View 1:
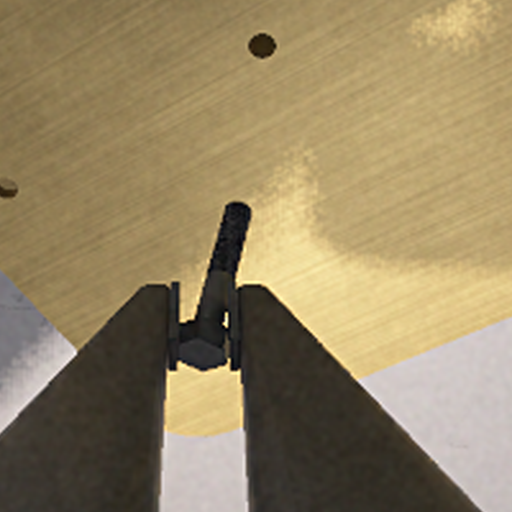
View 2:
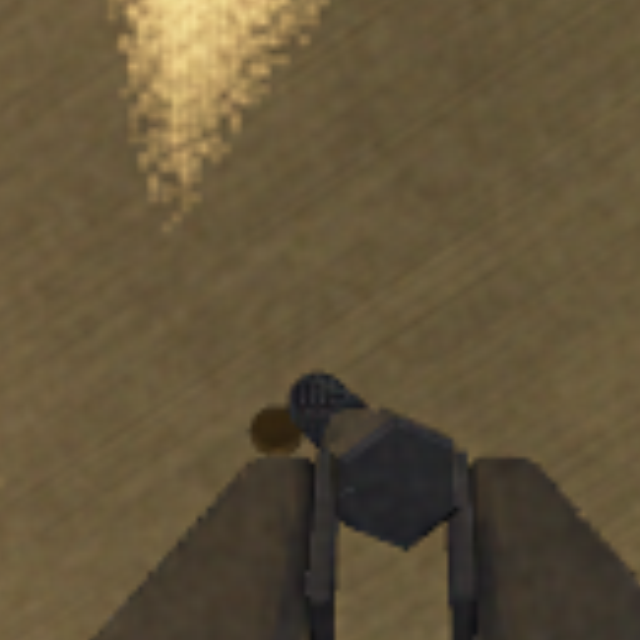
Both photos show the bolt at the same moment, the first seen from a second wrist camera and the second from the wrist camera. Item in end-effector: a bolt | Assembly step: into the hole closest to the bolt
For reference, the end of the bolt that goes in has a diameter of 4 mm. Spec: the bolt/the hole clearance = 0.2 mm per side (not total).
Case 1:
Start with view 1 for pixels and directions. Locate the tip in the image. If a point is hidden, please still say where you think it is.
(238, 210)

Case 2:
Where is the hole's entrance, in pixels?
(262, 45)

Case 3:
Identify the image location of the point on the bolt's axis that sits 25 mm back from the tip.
(202, 344)

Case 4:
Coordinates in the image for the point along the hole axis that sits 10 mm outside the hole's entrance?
(261, 76)

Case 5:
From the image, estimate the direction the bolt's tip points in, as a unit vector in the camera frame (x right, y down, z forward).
[0.20, -0.66, 0.72]

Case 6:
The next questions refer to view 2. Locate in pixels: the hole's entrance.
(276, 431)

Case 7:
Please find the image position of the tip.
(316, 401)

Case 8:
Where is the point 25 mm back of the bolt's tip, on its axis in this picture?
(395, 478)

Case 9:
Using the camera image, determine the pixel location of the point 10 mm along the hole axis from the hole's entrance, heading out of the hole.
(277, 471)

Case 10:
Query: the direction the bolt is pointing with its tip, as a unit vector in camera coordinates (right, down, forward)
[-0.20, -0.19, 0.96]

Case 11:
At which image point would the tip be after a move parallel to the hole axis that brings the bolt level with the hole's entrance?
(306, 295)

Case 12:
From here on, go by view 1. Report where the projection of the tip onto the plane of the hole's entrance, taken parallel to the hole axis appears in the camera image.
(244, 107)

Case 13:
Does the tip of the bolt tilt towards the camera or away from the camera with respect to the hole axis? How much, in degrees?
towards, 7.1 deg

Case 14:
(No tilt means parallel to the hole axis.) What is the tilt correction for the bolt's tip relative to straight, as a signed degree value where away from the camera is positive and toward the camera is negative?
+7.1°

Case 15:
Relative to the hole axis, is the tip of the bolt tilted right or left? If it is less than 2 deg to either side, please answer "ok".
right

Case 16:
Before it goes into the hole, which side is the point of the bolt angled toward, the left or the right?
It's angled toward the right.

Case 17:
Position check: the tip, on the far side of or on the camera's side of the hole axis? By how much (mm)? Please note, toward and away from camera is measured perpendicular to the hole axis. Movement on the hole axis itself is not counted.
far side, 11.1 mm

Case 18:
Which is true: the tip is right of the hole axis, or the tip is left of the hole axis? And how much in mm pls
left, 2.3 mm

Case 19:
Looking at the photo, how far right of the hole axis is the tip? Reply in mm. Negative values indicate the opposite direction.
-2.3
